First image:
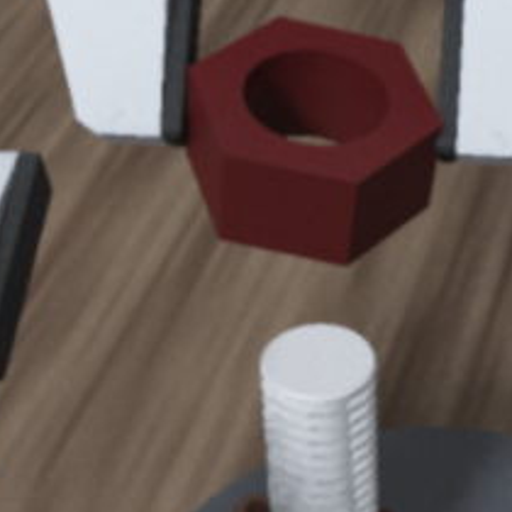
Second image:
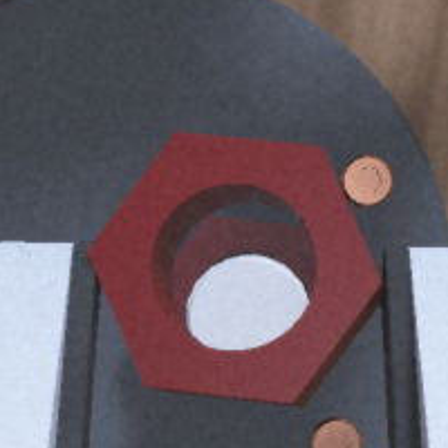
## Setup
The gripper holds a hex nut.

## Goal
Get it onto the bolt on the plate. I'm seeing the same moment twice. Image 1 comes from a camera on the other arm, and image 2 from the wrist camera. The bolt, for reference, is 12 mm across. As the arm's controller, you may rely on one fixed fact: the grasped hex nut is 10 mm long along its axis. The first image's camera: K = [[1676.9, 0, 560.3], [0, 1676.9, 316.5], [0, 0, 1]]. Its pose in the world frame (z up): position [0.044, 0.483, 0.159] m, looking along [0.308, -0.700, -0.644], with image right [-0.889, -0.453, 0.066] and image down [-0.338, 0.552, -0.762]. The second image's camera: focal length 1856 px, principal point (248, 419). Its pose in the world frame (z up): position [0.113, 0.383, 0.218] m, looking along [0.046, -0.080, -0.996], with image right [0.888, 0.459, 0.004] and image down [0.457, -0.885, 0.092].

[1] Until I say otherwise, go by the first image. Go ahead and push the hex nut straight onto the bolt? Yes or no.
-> No. Swing the hex nut's back end 6° to the left and 8° away from the viewer, pivoting on its leading end. Shift the hex nut 4.0 mm away from the viewer. Then slide it straight on.
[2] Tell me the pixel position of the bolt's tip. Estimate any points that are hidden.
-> (318, 359)
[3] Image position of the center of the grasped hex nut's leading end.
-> (307, 182)
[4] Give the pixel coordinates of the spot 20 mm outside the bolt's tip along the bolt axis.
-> (312, 199)
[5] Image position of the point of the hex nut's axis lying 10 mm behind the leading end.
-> (316, 97)
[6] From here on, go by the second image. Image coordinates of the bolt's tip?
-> (248, 319)
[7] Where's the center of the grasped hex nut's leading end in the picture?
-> (248, 280)
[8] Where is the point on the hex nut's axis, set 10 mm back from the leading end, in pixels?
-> (233, 267)
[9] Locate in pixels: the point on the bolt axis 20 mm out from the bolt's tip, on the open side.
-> (249, 328)
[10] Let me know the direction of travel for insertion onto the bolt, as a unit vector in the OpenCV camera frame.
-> [0.00, -0.09, 1.00]
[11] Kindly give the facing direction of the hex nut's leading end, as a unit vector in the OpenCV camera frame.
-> [0.11, 0.02, 0.99]
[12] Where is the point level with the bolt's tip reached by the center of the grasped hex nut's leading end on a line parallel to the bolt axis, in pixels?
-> (247, 275)
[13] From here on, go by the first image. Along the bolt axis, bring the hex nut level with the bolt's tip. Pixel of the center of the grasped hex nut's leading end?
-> (315, 386)
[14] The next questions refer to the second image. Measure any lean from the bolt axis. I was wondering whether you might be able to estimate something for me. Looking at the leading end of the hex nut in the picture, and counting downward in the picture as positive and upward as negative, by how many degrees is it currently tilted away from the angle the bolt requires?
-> +7°
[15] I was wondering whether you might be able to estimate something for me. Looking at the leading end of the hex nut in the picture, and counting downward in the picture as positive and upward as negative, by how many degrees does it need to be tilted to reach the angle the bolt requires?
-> -7°
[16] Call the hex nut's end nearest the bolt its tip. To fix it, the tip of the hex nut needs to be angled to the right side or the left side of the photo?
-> It needs to be angled to the left side.
